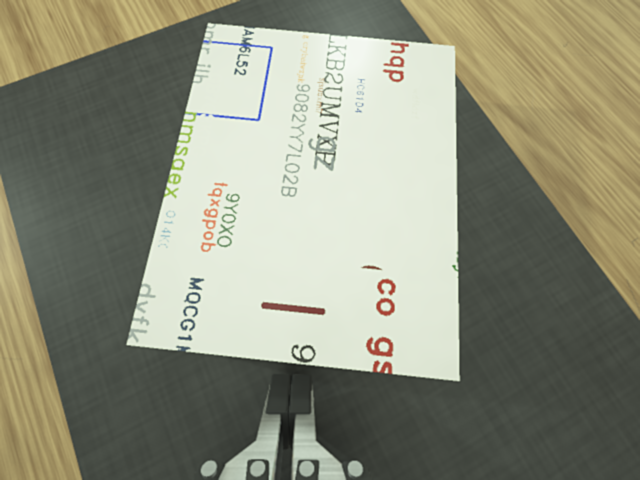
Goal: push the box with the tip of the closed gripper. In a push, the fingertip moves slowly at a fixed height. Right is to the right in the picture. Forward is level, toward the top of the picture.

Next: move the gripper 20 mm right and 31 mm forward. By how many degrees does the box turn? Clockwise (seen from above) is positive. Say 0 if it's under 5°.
-9

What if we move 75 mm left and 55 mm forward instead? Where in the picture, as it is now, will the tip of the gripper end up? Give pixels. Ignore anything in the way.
(137, 266)

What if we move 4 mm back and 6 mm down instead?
(293, 399)
